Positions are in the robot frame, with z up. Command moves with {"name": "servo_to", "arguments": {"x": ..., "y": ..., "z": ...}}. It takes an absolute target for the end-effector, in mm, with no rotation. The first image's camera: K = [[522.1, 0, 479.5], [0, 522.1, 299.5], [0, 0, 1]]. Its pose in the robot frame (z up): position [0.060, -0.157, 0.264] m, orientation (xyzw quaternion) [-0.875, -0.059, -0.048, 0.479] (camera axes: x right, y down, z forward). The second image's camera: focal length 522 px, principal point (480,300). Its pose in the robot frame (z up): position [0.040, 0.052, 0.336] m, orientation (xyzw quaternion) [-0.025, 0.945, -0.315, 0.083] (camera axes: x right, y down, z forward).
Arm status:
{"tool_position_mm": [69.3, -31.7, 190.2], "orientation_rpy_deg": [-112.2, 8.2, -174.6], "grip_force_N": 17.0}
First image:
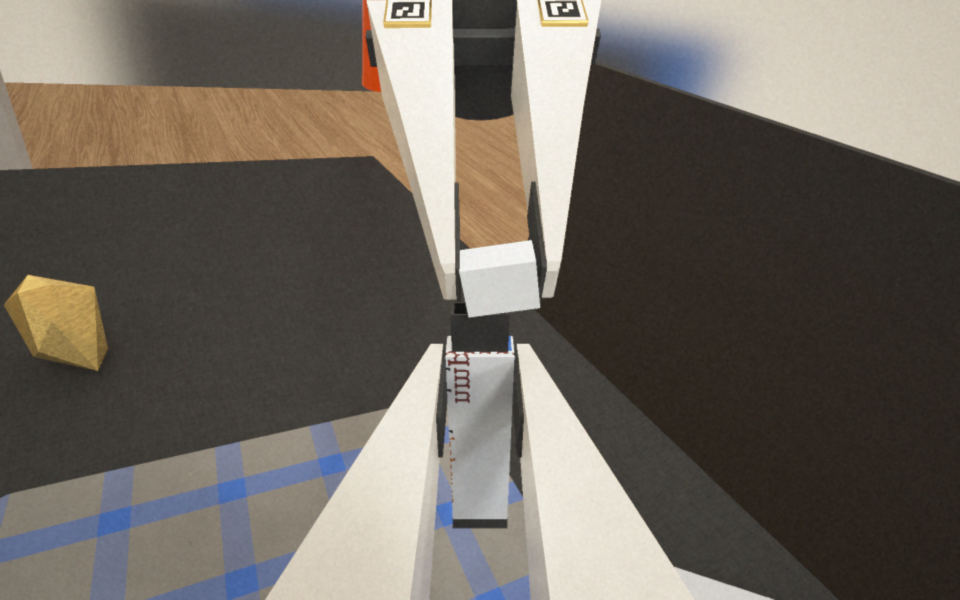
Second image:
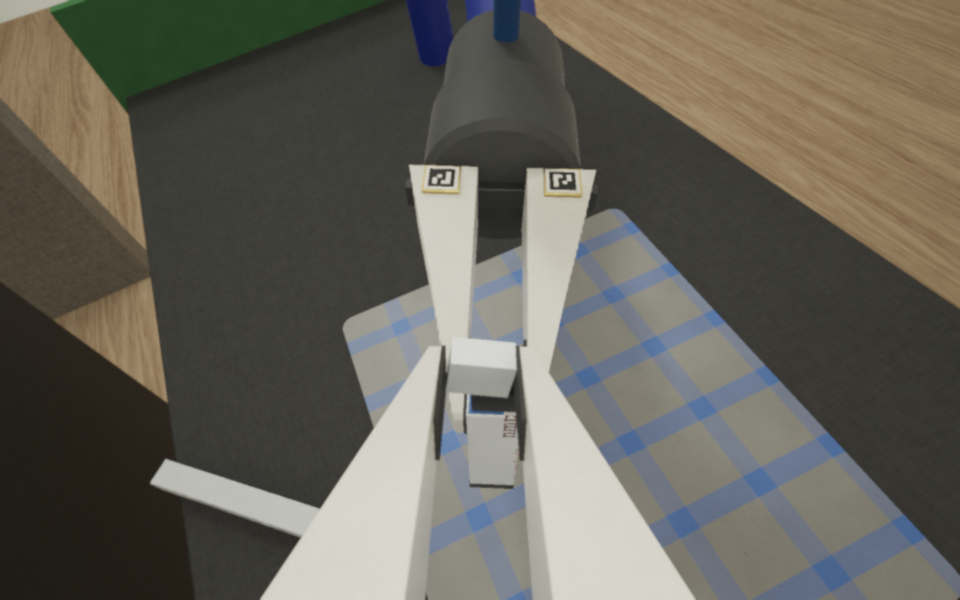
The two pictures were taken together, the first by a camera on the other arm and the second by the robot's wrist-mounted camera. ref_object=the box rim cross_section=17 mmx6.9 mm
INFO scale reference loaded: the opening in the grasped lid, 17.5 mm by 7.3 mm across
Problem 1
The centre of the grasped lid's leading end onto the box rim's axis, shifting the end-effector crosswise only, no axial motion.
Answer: {"name": "servo_to", "arguments": {"x": 62.7, "y": -32.2, "z": 189.3}}
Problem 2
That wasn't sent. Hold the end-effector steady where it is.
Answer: {"name": "servo_to", "arguments": {"x": 69.3, "y": -31.7, "z": 190.2}}
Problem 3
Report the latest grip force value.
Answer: 17.0 N
